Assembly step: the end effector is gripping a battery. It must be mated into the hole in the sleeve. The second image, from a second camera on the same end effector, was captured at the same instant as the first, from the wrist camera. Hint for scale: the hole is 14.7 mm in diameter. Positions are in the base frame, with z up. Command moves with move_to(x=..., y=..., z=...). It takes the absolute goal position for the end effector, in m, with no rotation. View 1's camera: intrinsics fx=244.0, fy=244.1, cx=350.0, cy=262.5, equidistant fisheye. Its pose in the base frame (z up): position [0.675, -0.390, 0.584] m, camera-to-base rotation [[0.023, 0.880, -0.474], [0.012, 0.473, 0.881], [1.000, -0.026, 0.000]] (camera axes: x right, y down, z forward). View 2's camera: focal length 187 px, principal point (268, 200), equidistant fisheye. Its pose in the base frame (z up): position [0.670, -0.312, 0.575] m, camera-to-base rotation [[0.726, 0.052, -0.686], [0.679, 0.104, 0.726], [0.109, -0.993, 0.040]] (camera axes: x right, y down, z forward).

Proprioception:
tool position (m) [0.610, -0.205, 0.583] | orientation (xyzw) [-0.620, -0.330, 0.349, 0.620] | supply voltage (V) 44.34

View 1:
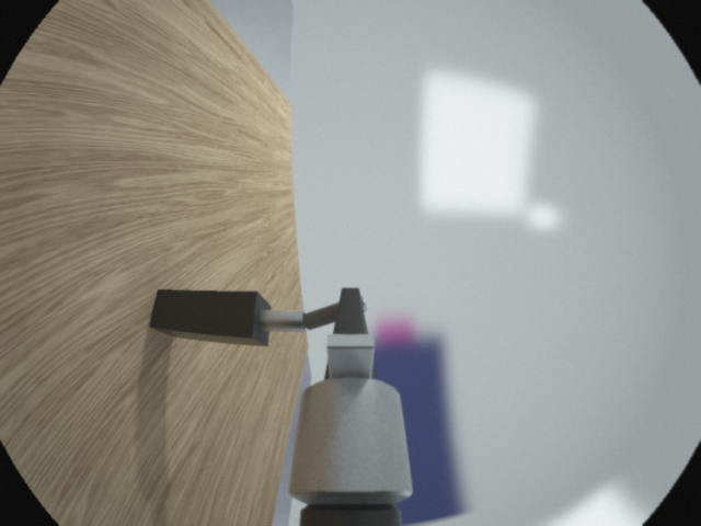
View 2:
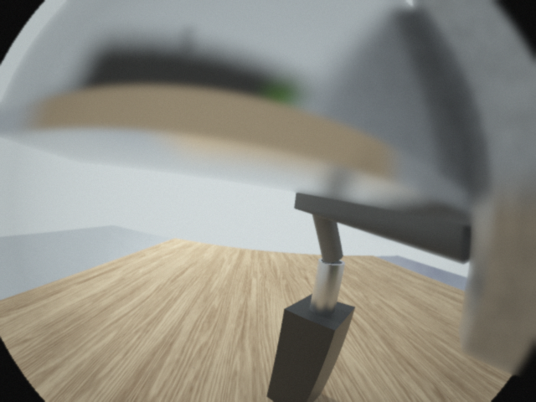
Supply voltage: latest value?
44.34 V
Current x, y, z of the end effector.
[0.610, -0.205, 0.583]
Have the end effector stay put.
move_to(x=0.610, y=-0.205, z=0.583)
